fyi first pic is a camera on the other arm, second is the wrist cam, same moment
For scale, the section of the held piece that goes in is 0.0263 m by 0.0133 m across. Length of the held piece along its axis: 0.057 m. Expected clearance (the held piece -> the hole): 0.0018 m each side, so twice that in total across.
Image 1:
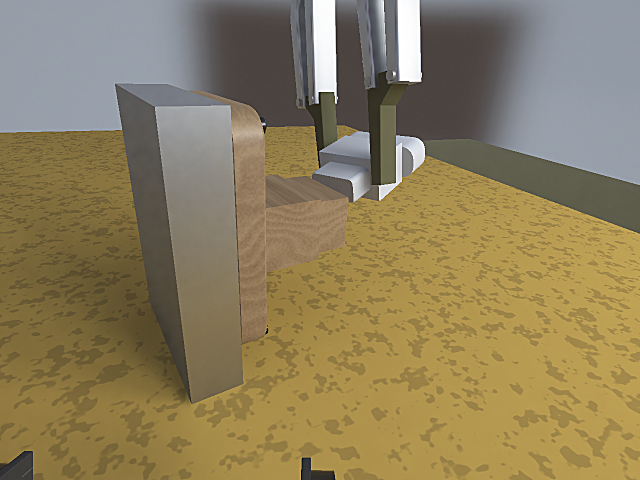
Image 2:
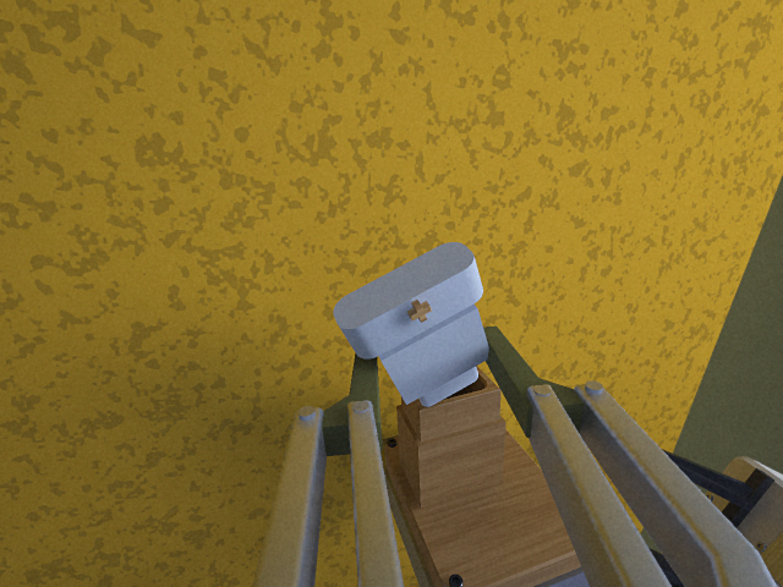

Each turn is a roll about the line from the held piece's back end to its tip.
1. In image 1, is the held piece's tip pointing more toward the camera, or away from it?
toward
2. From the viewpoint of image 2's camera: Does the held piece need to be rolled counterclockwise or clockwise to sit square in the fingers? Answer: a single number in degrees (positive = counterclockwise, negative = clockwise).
-16.4
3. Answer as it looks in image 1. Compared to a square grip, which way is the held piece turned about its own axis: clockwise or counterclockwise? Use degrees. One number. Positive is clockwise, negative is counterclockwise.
16.4
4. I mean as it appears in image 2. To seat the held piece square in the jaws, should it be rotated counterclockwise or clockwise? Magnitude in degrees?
clockwise, 16.4°
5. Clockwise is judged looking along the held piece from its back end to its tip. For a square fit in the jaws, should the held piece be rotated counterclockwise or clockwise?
clockwise
